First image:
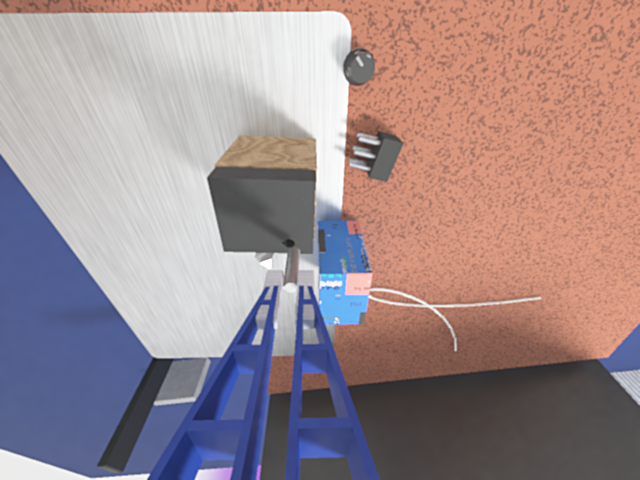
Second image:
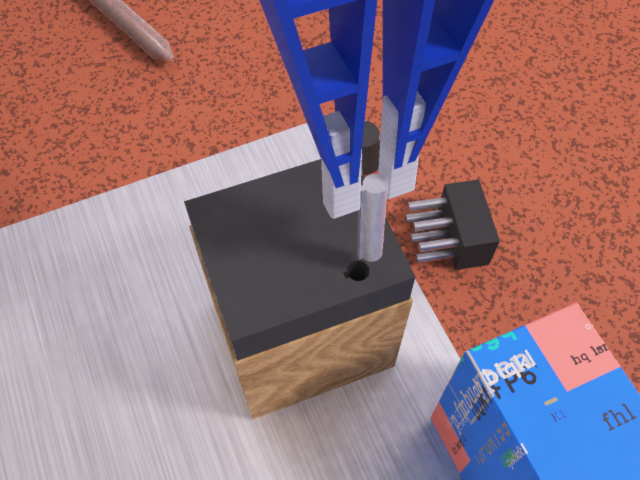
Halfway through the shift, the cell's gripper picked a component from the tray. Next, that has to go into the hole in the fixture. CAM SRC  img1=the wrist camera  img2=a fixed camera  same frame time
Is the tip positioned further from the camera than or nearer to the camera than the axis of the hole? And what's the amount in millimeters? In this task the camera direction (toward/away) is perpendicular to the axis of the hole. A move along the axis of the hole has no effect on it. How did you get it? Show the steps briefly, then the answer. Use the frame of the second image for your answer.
The second image: tip at (371, 252), hole at (358, 270)
The first image: tip at (294, 251), hole at (289, 243)
Let g be the gap along the axis, d the offset away from the second image's camera, and s the offset to the right in the second image
s ≈ 3.9 mm
In the second image it looks 6.9 mm out along the axis: 0.46 g + 0.89 d - 0.02 s = 6.9
In the first image it looks 5.2 mm out along the axis: 0.62 g - 0.73 d + 0.3 s = 5.2
Solving: g = 9.8 mm, d = 2.8 mm
So: 2.8 mm further
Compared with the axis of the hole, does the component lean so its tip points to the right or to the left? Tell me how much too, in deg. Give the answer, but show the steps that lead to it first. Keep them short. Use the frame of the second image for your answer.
Tip at (371, 252)
30 mm back along its center line: (374, 200)
If it were straight, that would be at (377, 206)
The difference has a component of 4.0 px to the left
At about 3.17 px/mm, that's 4.0 / 3.17 = 1.3 mm
Its back end leans asin(1.3 / 30) = 2° that way, so its tip points to the right
So: 2 degrees right
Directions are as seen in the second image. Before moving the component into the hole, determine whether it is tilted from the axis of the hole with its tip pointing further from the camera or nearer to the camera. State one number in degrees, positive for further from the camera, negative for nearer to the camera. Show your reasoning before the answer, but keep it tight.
Tip at (371, 252)
30 mm back along its center line: (374, 200)
If it were straight, that would be at (377, 206)
The difference has a component of 6.3 px further from the camera
At about 2.67 px/mm, that's 6.3 / 2.67 = 2.4 mm
Its back end leans asin(2.4 / 30) = 5° that way, so its tip points nearer to the camera
So: -5
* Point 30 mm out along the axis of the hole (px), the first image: (285, 271)
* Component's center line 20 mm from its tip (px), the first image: (293, 268)
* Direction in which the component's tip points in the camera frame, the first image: [-0.02, -0.52, 0.85]
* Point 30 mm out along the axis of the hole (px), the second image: (362, 228)
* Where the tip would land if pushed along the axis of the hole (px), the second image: (369, 265)
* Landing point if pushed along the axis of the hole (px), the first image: (295, 243)
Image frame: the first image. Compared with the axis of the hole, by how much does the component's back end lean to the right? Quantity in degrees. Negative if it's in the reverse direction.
0
